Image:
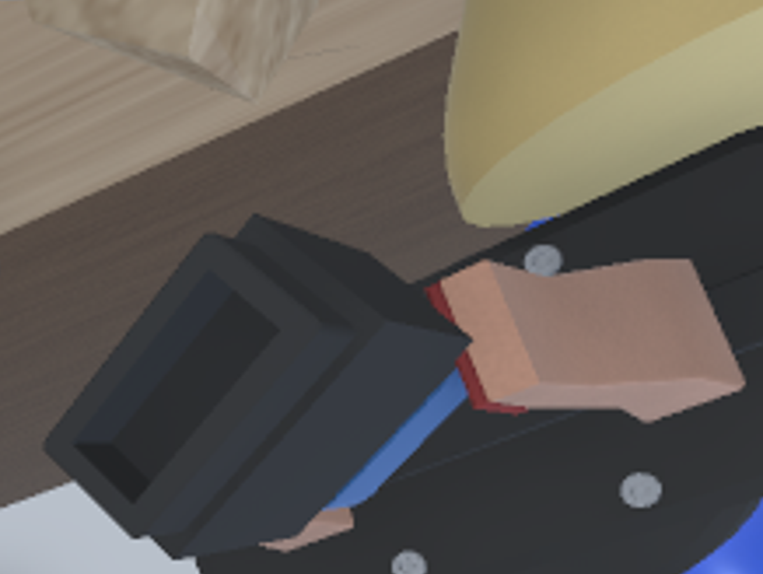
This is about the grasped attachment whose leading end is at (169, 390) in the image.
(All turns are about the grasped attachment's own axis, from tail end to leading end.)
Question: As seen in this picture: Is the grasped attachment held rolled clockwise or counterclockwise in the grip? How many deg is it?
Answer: counterclockwise, 26°
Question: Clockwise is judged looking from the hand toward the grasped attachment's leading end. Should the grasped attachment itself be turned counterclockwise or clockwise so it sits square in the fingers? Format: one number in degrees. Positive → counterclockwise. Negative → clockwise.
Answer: 26
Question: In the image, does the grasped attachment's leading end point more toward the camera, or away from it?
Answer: toward
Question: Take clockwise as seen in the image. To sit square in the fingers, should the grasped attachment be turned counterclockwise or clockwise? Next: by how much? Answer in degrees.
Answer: clockwise, 26°
